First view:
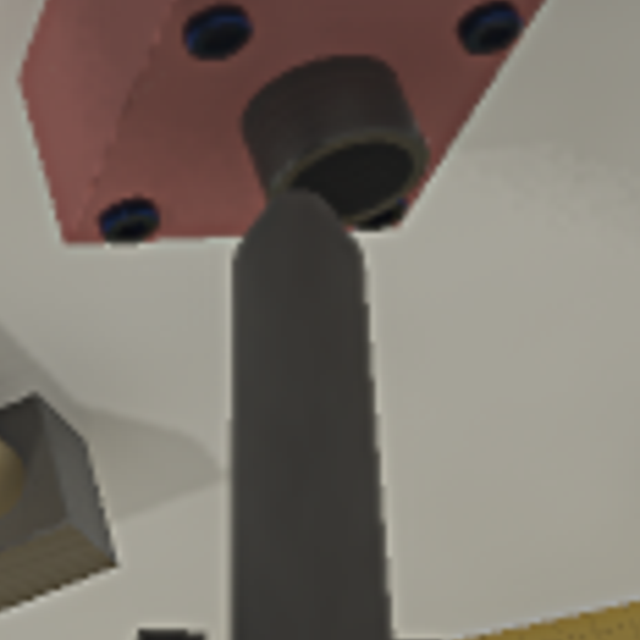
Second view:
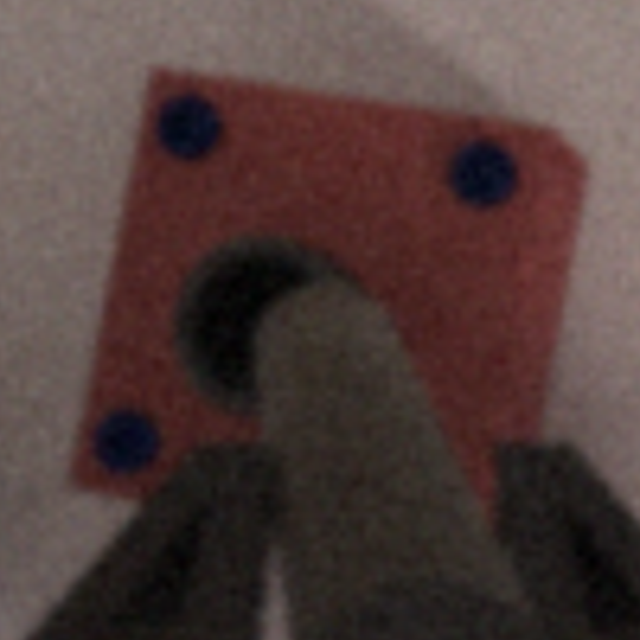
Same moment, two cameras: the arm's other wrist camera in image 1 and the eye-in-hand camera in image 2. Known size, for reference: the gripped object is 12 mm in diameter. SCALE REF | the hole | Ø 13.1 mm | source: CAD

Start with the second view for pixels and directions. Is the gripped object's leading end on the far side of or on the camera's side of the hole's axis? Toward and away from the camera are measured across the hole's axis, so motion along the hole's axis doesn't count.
Camera's side
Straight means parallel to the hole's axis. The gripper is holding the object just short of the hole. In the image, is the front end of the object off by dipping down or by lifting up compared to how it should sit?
up
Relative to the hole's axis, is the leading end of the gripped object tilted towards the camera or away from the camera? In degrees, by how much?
Away, 22 degrees
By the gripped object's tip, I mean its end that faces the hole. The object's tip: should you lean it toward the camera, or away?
toward
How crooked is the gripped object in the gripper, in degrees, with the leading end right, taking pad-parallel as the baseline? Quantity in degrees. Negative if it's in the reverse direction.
-5
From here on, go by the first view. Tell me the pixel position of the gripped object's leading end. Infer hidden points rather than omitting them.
(296, 214)
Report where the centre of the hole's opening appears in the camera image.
(349, 182)
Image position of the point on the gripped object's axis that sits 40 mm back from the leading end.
(307, 549)
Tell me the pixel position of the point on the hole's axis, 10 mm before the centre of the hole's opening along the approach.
(384, 268)
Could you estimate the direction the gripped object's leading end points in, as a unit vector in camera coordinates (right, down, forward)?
[0.10, -0.54, 0.83]
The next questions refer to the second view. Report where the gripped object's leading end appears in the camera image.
(321, 338)
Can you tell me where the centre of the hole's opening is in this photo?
(258, 324)
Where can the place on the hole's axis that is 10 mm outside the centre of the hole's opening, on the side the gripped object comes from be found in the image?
(222, 316)
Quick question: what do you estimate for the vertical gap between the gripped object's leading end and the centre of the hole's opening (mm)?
3.6 mm
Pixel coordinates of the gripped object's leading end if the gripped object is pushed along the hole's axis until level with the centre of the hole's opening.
(332, 341)
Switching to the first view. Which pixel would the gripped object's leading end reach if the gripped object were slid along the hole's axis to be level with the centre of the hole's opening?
(285, 183)
